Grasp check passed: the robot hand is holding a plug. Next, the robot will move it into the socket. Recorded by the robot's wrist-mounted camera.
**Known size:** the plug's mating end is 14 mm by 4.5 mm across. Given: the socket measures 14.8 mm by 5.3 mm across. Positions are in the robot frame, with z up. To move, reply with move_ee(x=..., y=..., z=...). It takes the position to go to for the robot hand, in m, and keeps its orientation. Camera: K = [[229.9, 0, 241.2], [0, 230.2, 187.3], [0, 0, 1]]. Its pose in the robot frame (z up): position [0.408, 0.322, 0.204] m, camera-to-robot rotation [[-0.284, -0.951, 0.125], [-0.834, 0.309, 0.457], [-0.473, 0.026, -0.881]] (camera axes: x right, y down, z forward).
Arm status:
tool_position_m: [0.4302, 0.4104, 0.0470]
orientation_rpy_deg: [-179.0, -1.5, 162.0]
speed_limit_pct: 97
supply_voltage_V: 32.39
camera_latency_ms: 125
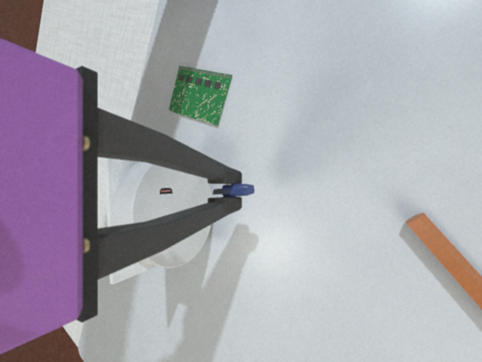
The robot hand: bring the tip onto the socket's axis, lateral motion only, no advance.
move_ee(x=0.4322, y=0.4098, z=0.0559)
